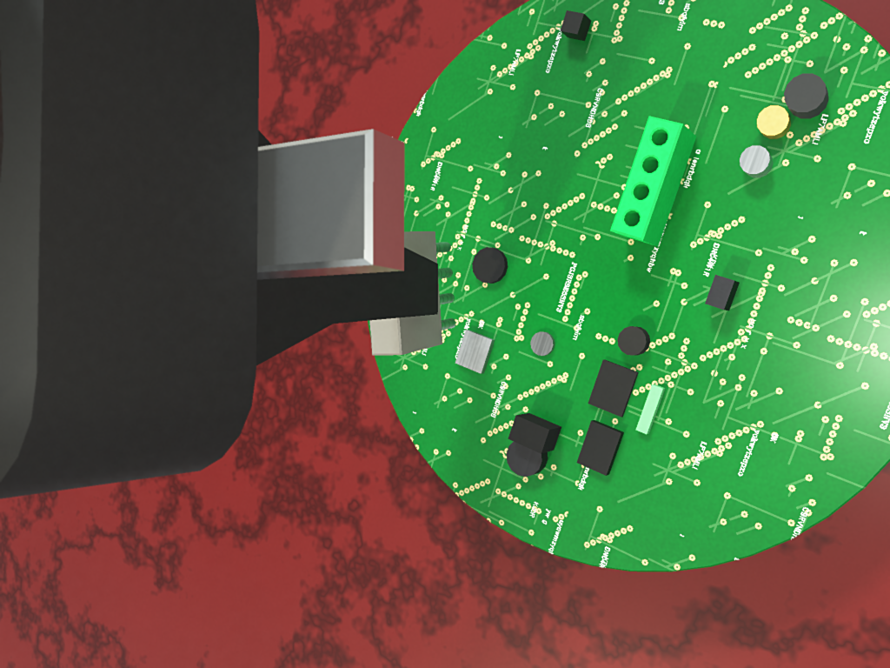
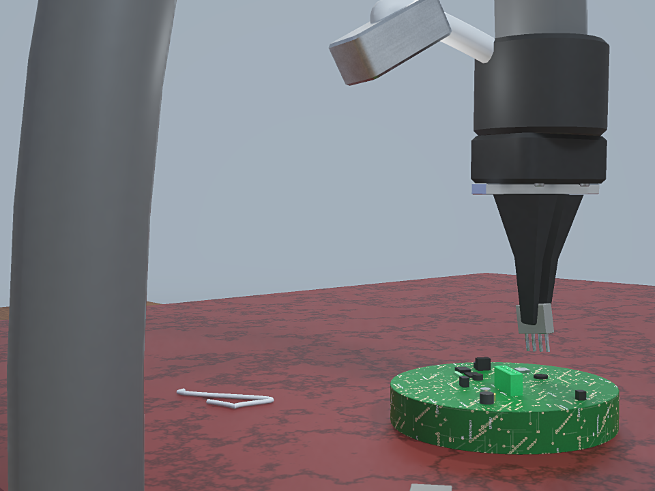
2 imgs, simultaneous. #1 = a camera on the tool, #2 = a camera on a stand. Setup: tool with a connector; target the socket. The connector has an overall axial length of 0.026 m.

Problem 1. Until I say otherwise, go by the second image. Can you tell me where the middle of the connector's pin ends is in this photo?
x=538, y=351
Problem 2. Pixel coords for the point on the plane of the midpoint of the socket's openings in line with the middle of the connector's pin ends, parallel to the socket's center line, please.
x=538, y=356
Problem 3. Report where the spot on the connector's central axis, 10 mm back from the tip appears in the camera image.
x=536, y=333
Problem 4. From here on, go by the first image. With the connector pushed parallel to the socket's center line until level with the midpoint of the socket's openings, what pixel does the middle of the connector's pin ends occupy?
x=455, y=286
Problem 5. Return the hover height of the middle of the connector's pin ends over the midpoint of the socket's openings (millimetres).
3
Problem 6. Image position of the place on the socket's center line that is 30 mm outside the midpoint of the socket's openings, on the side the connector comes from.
x=590, y=145
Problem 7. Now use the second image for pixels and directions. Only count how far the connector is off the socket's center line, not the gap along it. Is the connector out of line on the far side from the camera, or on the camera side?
On the far side from the camera, 40 mm.
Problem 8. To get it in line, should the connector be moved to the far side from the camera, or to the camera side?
To the camera side, 40 mm.
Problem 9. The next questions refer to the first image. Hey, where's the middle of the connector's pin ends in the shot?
x=449, y=285
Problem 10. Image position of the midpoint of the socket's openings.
x=645, y=178
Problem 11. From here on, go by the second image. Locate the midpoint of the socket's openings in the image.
x=508, y=369
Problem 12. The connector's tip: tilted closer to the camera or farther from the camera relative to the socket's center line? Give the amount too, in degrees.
4° closer
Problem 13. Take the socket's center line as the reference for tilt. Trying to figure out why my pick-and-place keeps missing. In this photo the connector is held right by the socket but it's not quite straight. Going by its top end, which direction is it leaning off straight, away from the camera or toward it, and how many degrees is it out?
Away from the camera, 4°
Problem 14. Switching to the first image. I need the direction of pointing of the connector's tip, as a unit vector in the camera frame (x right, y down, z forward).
[0.45, -0.11, 0.88]
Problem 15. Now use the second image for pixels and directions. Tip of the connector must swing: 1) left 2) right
1
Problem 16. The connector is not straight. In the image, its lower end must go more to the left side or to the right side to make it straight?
left
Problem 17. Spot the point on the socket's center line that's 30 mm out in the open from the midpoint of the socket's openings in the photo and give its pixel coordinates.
x=508, y=311
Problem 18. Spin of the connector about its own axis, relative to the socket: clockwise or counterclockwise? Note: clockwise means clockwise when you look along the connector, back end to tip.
Counterclockwise
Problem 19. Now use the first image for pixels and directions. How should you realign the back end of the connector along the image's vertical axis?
Tilt it up
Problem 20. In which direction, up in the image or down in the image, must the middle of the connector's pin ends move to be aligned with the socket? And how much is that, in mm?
30 mm up
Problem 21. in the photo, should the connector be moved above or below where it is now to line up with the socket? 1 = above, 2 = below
1
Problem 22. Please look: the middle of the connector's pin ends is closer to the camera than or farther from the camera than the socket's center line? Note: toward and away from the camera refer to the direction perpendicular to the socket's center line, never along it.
Farther
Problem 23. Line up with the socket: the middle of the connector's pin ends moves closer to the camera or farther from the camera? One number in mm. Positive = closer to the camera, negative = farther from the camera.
31
